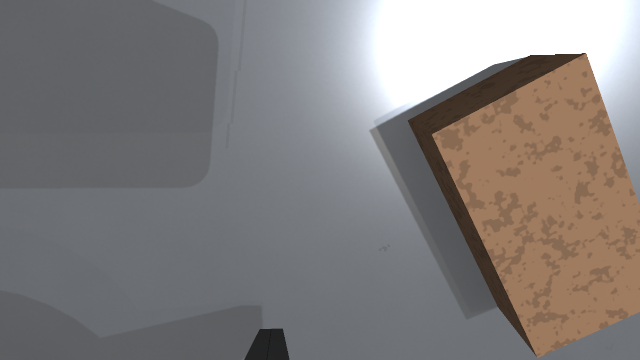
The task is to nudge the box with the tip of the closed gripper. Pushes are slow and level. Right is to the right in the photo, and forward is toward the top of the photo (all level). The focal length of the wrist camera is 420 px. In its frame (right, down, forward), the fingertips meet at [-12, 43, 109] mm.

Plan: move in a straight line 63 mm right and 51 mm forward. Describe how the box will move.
It slides, and turns clockwise by about 40° (seen from above).

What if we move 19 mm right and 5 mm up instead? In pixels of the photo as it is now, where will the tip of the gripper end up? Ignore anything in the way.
[347, 357]
